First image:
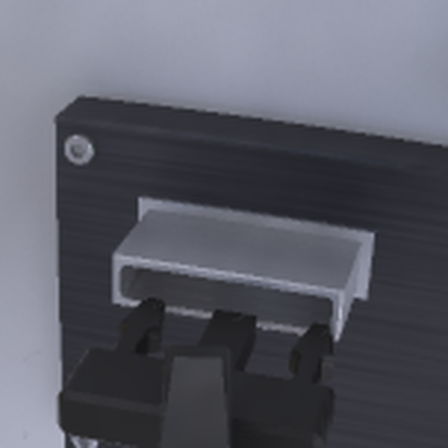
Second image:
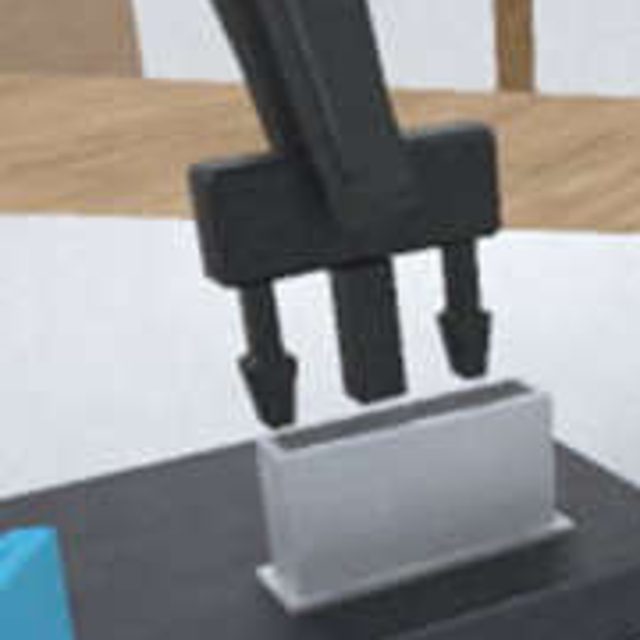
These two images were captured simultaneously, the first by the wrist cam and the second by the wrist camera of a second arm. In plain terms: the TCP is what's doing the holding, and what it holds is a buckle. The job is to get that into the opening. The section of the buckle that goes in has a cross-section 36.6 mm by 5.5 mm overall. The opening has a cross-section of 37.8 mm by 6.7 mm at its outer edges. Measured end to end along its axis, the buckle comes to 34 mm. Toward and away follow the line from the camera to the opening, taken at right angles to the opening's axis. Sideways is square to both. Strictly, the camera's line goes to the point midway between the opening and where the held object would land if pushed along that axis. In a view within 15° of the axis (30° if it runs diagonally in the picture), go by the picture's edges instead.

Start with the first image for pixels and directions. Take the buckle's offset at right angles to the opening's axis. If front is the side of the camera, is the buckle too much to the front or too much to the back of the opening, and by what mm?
Too much to the back, 2.5 mm.

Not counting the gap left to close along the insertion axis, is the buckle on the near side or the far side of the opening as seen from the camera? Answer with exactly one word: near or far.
far

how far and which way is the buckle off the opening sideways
4.0 mm right

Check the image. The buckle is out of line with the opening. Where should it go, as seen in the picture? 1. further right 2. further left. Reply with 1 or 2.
2

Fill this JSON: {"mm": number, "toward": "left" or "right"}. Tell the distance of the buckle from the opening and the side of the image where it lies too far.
{"mm": 4.0, "toward": "right"}
